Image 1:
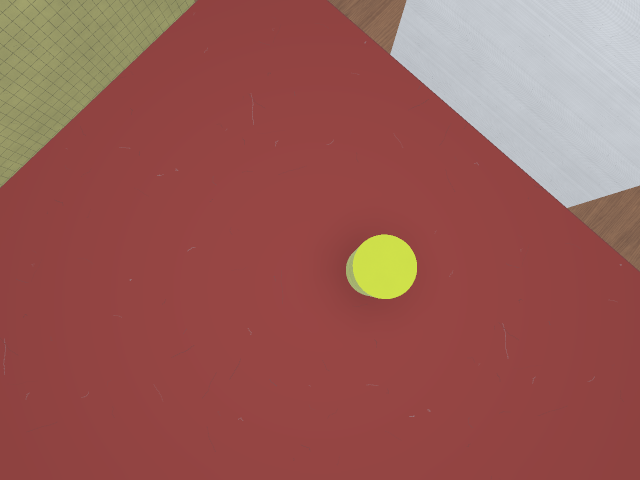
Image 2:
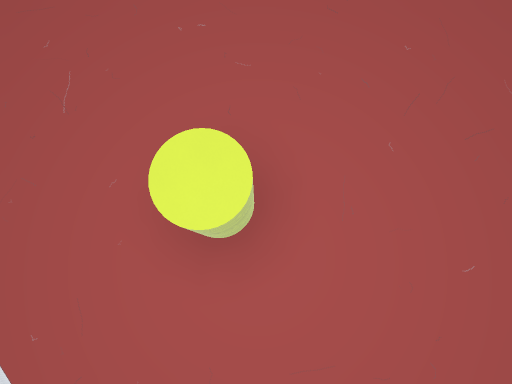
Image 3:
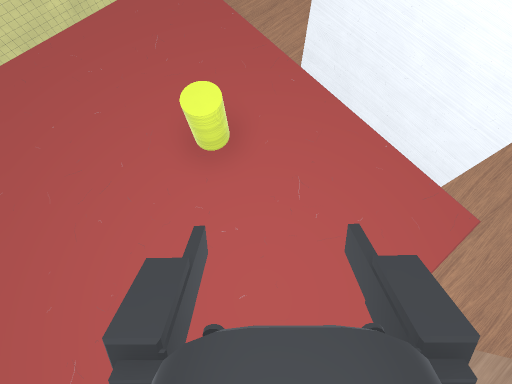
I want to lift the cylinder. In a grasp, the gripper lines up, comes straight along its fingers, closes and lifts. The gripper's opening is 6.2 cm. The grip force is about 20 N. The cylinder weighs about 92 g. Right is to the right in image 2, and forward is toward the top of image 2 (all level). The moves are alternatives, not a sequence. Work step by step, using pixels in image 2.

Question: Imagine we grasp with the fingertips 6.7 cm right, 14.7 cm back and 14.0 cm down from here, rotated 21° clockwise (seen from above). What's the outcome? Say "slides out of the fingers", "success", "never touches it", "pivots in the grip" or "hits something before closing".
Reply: Open fingertips: (164, 127) and (280, 173)
Their height above the table: 4.6 cm
Way in: clear.
The fingers overlap it by 0.9 cm from their tips.
They meet a corner or a slope.
That's too steep for friction to hold.
Answer: slides out of the fingers

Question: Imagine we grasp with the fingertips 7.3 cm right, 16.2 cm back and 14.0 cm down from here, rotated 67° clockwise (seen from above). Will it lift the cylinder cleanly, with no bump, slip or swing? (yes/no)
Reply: Open fingertips: (211, 123) and (256, 239)
Their height above the table: 4.6 cm
Way in: clear.
The fingers overlap it by 2.0 cm from their tips.
Width at the pads: 3.9 cm
Once gripped, the pads press on it about 25° from head-on.
Weight: about 92 g
Center of mass: (211, 192)
The pads can hold that.
Answer: yes

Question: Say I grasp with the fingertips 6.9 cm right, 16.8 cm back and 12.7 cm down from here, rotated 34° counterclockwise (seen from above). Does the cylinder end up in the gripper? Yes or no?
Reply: Open fingertips: (162, 223) and (280, 150)
Their height above the table: 5.8 cm
Way in: clear.
The fingers overlap it by 2.5 cm from their tips.
Width at the pads: 4.2 cm
Once gripped, the pads press on it head-on.
Weight: about 92 g
Center of mass: (211, 192)
The pads can hold that.
Answer: Yes

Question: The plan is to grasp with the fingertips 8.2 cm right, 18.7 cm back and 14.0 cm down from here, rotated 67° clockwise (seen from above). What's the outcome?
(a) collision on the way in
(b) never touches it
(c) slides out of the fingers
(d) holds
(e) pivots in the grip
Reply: Open fingertips: (228, 172) and (275, 294)
Their height above the table: 4.5 cm
Way in: a finger hits the cylinder at (244, 154).
Answer: a
